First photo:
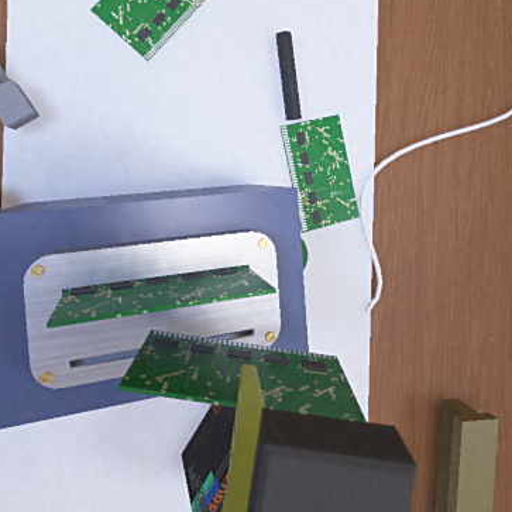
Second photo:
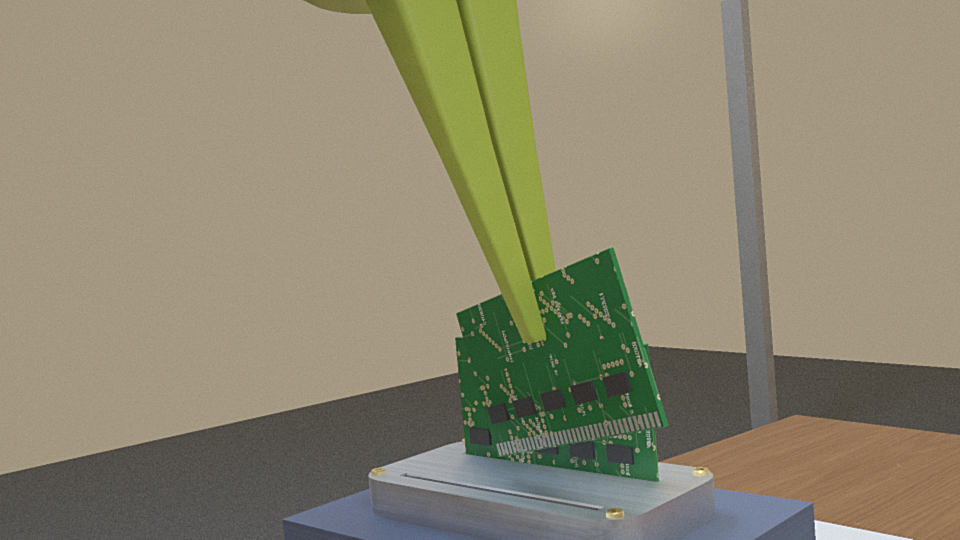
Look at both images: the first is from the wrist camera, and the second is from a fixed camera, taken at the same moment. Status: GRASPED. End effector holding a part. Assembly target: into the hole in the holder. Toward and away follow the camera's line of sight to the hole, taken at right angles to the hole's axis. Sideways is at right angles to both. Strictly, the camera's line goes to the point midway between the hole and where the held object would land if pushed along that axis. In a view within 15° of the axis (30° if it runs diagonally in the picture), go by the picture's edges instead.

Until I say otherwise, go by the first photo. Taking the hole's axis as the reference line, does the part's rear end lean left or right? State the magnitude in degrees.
14 degrees left
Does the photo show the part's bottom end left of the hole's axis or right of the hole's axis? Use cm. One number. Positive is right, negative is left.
2.9
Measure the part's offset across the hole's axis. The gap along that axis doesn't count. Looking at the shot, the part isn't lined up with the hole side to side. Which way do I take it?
Left
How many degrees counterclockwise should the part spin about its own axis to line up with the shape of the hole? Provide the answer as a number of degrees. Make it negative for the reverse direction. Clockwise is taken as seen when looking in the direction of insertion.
12
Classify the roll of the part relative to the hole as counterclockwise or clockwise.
clockwise
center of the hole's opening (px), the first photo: (166, 347)
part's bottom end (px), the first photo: (243, 344)
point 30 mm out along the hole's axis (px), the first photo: (173, 379)
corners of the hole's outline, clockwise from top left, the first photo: (71, 361), (251, 329), (251, 335), (71, 367)
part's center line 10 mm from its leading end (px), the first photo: (243, 355)
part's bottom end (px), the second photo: (573, 443)
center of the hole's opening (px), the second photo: (493, 489)
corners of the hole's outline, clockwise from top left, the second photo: (403, 475), (408, 473), (599, 506), (593, 509)
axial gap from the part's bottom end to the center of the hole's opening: 1.6 cm
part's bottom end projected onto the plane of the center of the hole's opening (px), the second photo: (578, 501)
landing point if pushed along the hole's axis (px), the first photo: (234, 330)
